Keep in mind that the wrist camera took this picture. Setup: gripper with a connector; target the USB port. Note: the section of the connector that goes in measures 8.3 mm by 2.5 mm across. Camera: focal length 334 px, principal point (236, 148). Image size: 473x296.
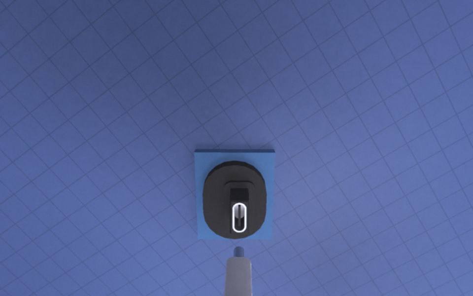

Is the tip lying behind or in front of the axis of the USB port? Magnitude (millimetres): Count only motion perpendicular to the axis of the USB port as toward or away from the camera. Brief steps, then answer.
Tip at (238, 260), USB port at (239, 217)
Gap along the axis ≈ 19.4 mm
Pushed straight in, it lands at (238, 217)
Its miss has a component of 0.4 px toward the viewer
Scale that way ≈ 2.98 px/mm
Offset = 0.4 / 2.98 = 0.1 mm
Answer: In front, 0.1 mm

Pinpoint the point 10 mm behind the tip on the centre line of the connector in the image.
(238, 291)

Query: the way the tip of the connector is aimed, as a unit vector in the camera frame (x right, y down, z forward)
[0.02, -0.36, 0.93]

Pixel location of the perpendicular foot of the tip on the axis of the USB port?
(239, 260)

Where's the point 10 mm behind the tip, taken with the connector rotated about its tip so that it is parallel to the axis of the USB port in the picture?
(239, 290)
